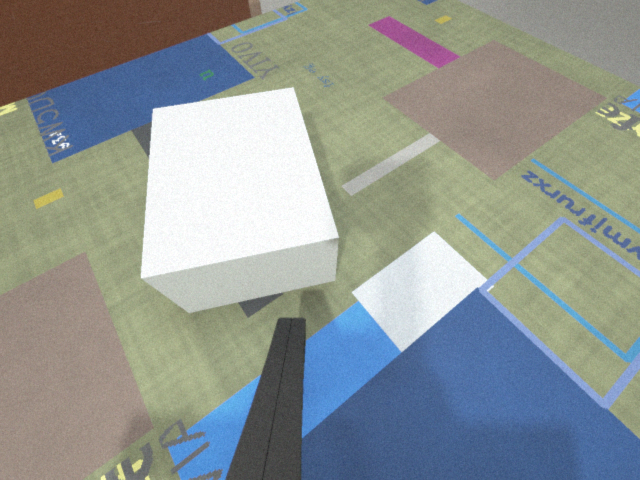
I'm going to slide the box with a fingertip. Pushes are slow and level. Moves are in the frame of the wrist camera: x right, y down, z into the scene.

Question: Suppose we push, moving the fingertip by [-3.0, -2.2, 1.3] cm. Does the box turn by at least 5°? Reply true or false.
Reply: true

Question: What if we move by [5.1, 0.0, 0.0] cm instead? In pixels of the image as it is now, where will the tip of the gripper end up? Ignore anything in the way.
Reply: [459, 325]

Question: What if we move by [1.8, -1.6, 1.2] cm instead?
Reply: [347, 268]

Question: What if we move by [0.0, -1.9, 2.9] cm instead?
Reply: [299, 258]

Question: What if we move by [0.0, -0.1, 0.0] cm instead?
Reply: [292, 321]

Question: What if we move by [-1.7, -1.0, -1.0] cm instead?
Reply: [225, 299]

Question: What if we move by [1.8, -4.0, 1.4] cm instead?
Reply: [347, 201]
